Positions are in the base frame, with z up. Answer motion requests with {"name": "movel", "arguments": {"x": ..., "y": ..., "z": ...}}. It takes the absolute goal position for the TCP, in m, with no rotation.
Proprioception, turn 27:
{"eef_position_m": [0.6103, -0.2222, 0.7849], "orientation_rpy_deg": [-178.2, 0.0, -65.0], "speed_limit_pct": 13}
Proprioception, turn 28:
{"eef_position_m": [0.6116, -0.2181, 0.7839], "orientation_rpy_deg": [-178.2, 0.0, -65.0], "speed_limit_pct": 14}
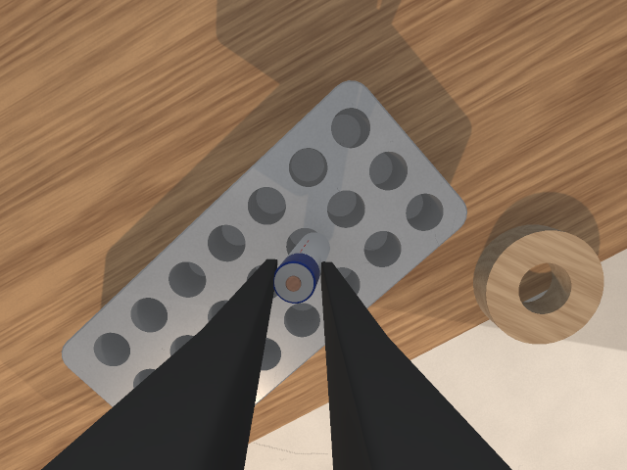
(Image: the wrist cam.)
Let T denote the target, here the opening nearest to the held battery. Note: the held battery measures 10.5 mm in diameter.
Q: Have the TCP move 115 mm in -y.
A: {"name": "movel", "arguments": {"x": 0.6116, "y": -0.3331, "z": 0.7839}}
